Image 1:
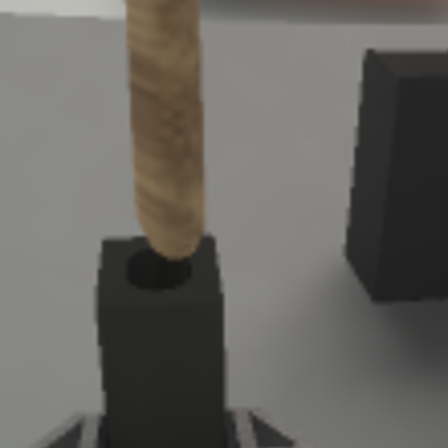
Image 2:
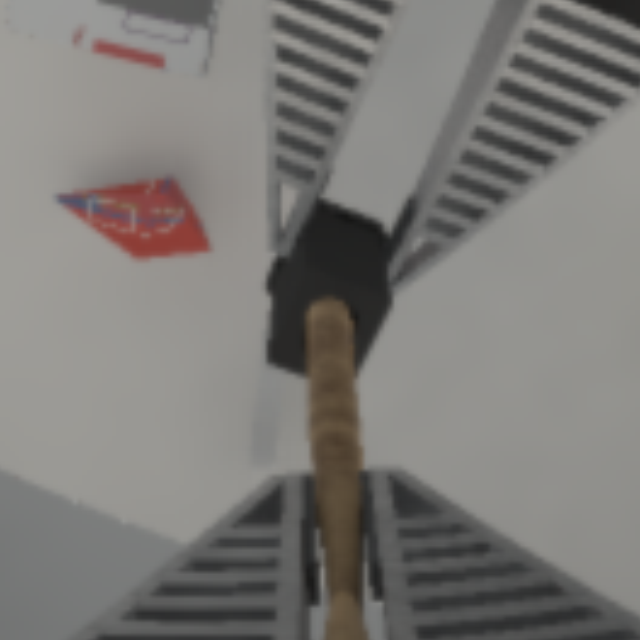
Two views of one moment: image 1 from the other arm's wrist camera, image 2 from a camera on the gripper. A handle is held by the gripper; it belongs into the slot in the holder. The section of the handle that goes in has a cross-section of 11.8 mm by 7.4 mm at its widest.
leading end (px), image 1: (171, 247)
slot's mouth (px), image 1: (158, 268)
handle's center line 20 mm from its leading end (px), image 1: (165, 109)
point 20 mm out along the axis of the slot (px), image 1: (152, 137)
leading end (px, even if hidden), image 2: (329, 319)
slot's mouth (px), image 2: (329, 332)
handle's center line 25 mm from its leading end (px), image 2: (332, 382)
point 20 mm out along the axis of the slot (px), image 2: (331, 380)
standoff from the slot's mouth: 5.5 mm
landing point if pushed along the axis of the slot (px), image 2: (328, 308)
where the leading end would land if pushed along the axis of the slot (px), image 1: (173, 282)

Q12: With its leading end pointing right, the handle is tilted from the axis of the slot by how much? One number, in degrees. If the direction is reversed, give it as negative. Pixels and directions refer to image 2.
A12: 0

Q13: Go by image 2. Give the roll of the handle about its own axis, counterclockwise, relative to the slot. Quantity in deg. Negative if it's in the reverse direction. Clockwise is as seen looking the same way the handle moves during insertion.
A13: 26

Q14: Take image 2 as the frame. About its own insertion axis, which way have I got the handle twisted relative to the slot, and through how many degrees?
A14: Counterclockwise, through 26 degrees.

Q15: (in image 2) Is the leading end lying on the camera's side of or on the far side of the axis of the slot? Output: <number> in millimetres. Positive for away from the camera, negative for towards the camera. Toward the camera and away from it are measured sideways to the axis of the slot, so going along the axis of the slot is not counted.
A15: -4.9

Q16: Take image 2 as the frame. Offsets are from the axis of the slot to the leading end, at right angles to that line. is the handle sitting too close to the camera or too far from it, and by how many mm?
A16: too close to the camera, 4.9 mm
